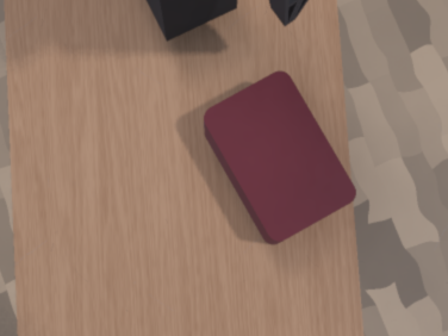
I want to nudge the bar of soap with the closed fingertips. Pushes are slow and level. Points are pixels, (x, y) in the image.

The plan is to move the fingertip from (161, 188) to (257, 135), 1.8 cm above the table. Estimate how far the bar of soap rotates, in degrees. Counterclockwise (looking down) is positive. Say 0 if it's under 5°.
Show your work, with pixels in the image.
In the image, it goes mostly right.
The center of mass is at (276, 160).
The push's line passes above the center of mass.
Pushing right, above the center of mass, turns it clockwise.
Answer: -22
